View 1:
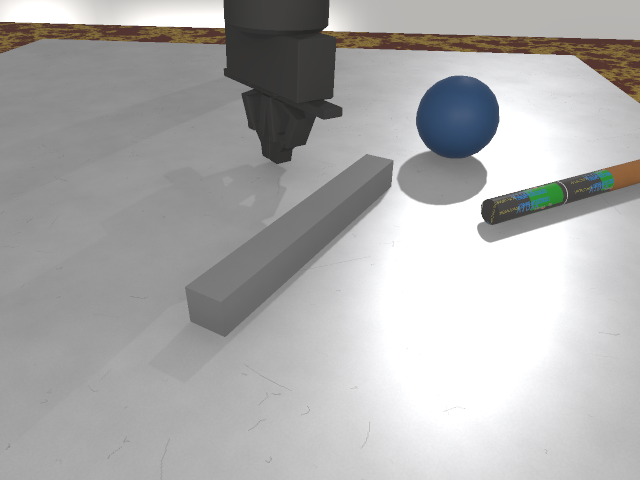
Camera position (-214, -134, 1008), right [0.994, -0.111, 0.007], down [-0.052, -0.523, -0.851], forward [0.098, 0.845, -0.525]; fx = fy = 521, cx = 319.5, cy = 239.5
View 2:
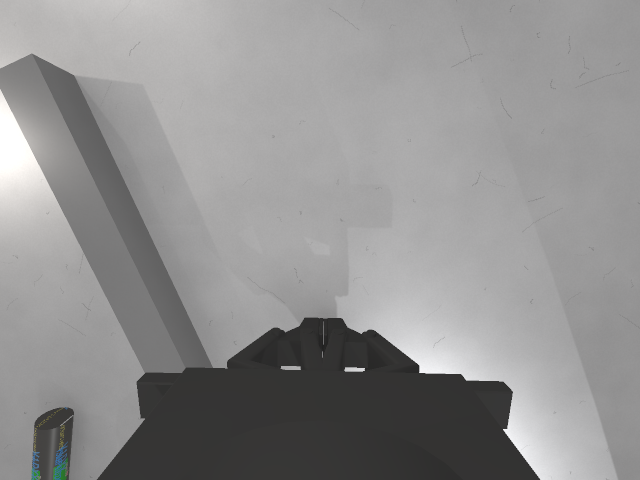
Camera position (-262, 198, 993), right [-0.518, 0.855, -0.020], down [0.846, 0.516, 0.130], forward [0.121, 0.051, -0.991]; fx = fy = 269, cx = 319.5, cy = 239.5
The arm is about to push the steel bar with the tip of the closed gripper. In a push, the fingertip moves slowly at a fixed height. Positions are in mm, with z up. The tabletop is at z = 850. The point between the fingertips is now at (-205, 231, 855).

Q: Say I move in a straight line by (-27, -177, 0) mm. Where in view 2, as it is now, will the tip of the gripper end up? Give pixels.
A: (45, 106)

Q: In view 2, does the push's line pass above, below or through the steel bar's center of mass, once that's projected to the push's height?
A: Above it

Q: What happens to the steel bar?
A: It slides, and turns counterclockwise by about 15° (seen from above).

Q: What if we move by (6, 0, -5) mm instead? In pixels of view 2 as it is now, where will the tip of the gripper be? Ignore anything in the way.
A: (318, 332)

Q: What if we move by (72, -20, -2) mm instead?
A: (229, 411)
